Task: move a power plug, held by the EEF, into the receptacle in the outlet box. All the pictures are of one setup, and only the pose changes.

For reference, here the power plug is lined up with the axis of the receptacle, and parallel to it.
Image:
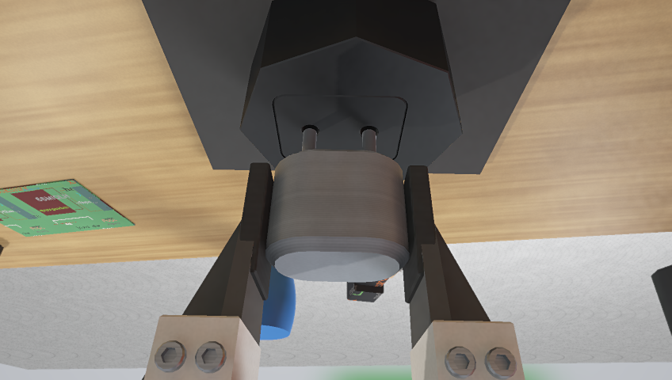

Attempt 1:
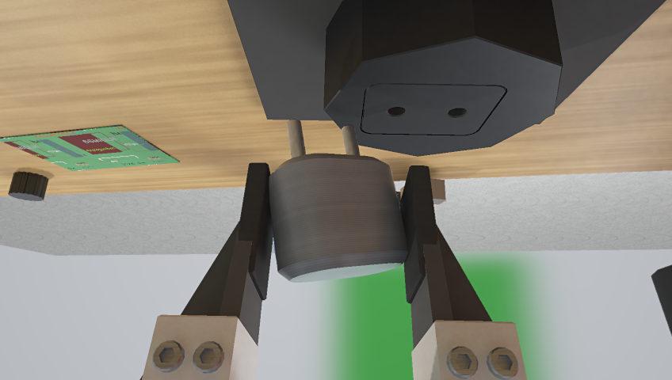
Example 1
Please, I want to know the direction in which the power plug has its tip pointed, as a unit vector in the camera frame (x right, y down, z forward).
[-0.16, -0.93, 0.32]

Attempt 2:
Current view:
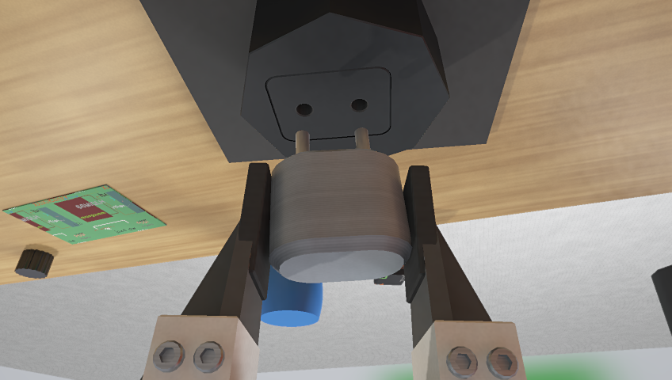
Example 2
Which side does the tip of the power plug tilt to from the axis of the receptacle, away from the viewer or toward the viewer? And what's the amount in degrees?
0°
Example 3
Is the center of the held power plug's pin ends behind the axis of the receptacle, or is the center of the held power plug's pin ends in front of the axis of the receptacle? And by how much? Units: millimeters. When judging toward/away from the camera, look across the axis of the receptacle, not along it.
1.9 mm in front
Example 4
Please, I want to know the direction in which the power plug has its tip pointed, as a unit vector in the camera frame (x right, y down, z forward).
[-0.06, -0.84, 0.54]

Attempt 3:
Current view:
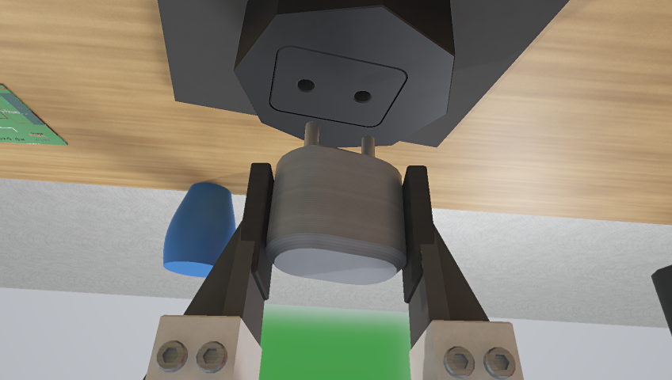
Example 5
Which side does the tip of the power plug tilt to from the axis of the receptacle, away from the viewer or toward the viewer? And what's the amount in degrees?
6° away
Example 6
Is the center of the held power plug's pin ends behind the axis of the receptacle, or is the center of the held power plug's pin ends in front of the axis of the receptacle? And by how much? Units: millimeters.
4.6 mm behind
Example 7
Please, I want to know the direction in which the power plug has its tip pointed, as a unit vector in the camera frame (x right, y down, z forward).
[0.03, -0.85, 0.53]

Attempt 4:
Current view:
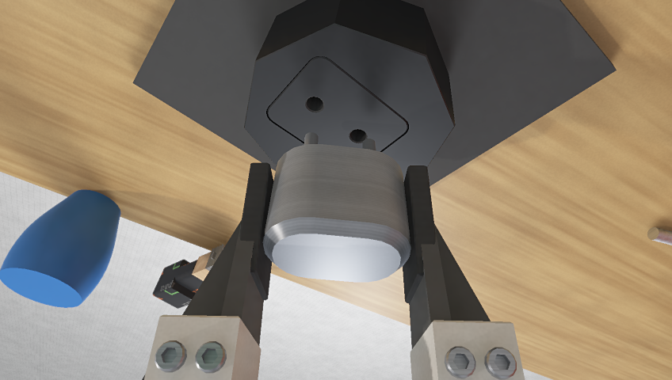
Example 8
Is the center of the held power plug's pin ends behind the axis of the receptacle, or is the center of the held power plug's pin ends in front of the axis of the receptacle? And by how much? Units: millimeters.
2.3 mm behind
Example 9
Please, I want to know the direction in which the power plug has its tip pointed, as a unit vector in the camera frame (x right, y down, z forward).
[0.03, -0.74, 0.67]

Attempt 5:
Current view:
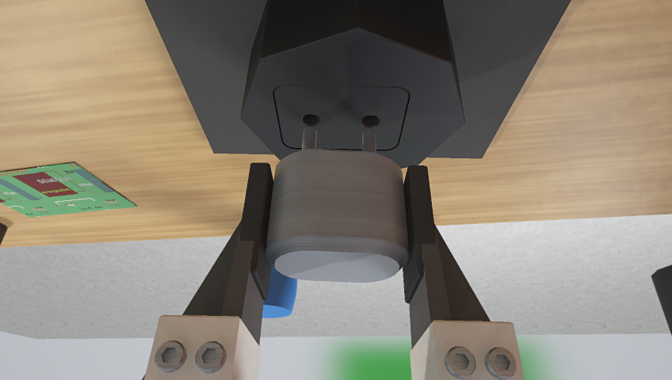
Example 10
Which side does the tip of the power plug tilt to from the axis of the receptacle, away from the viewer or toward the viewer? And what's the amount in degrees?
4° away
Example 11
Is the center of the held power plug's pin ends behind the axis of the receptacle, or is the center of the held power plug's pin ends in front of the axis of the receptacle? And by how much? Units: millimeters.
2.7 mm behind
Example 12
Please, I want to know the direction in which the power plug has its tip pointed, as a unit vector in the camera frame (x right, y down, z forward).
[0.02, -0.84, 0.54]

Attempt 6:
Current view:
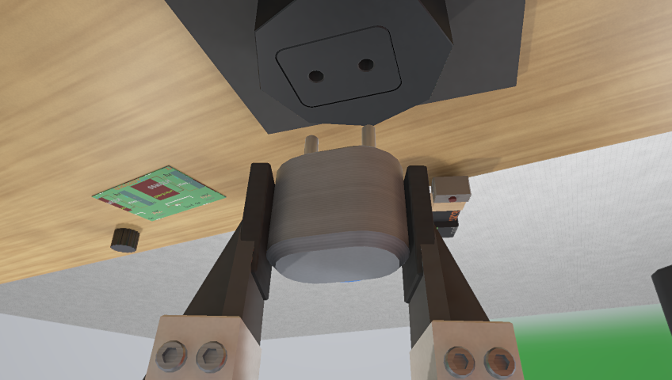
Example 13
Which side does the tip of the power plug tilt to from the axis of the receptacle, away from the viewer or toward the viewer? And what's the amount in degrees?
6° away
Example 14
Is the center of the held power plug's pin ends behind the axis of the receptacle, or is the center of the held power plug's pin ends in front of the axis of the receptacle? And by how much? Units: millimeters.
2.8 mm in front
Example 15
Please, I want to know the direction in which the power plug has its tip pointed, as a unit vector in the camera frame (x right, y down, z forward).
[0.02, -0.83, 0.56]

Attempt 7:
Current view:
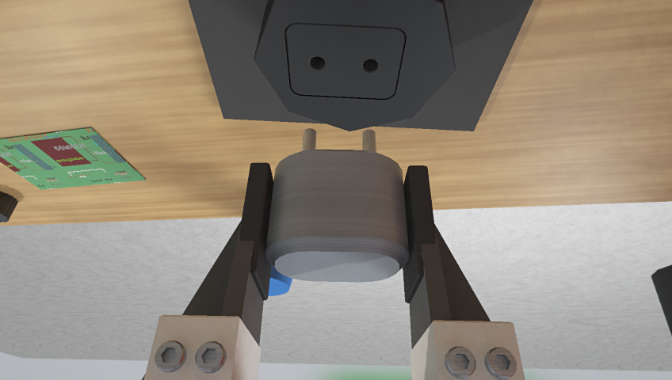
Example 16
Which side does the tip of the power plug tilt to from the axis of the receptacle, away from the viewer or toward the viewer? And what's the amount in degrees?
0°
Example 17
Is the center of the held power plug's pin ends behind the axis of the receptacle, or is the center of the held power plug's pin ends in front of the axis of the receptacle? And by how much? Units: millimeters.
2.4 mm behind
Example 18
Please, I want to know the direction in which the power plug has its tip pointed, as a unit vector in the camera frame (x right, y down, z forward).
[0.02, -0.84, 0.54]
